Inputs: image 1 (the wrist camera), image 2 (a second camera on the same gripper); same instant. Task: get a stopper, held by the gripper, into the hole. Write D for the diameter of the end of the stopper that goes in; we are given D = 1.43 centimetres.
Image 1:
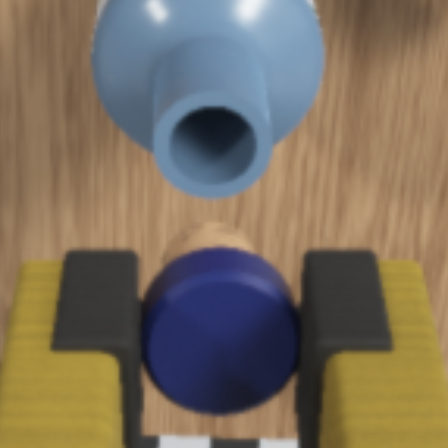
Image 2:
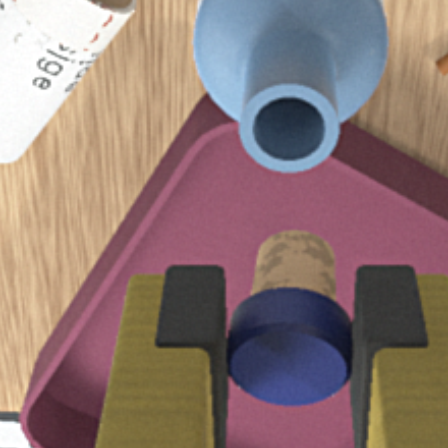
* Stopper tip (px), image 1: (208, 266)
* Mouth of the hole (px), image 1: (212, 146)
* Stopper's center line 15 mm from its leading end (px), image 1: (216, 313)
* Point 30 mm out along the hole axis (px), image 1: (218, 235)
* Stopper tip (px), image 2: (296, 259)
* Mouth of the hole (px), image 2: (289, 129)
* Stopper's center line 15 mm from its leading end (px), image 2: (291, 323)
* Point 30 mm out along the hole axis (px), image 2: (287, 213)
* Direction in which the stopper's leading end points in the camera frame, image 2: [0.06, -0.73, 0.68]
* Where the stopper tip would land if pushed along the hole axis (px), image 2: (297, 137)
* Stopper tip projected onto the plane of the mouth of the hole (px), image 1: (203, 136)
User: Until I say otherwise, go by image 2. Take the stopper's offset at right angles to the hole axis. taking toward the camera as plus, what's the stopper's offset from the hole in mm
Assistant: -1.7 mm
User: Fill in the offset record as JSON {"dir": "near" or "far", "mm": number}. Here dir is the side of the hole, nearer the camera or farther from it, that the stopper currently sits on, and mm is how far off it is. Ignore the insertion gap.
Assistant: {"dir": "far", "mm": 1.7}
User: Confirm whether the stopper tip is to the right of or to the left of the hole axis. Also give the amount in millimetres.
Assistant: 1.6 mm right
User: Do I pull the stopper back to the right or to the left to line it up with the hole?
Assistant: left
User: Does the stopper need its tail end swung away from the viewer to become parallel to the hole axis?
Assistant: No
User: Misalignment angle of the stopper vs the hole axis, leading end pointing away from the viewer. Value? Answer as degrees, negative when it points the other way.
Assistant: -7
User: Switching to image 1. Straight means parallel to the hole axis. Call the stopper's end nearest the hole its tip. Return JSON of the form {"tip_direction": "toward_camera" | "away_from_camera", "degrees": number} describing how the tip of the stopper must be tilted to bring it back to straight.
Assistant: {"tip_direction": "toward_camera", "degrees": 7}
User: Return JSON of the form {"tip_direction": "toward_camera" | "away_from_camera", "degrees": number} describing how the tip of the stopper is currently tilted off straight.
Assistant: {"tip_direction": "away_from_camera", "degrees": 7}
